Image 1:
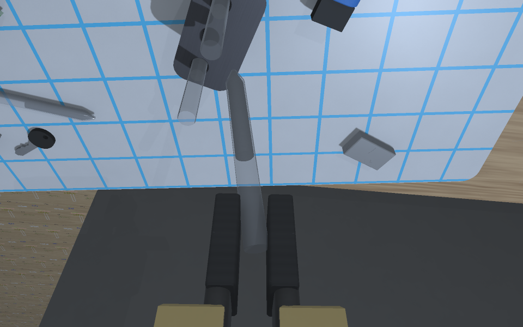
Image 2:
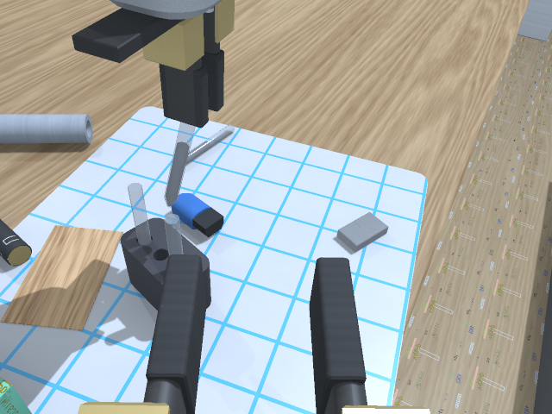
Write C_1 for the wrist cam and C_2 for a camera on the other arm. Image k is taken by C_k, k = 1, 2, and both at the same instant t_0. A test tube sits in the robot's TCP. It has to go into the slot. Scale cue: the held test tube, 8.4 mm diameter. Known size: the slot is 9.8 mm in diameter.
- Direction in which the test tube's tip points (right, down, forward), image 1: [-0.13, -0.84, 0.53]
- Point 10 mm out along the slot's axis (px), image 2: [159, 244]
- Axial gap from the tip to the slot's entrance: 31.1 mm
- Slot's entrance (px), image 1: [209, 37]

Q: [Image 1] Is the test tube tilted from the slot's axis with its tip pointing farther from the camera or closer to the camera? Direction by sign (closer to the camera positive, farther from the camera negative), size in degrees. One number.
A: 10

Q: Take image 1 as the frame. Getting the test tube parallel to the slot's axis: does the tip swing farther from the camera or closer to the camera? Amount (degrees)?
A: 10° farther
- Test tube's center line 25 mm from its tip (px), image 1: [239, 113]
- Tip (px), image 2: [168, 206]

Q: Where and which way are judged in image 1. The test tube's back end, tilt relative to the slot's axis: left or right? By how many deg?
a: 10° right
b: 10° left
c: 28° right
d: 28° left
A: a

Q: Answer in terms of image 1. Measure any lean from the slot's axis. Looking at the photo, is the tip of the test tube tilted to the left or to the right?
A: To the left.
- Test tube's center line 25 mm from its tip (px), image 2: [176, 175]
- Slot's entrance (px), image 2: [160, 254]
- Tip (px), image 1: [233, 70]
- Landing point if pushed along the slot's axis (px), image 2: [173, 240]
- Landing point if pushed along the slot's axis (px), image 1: [237, 38]
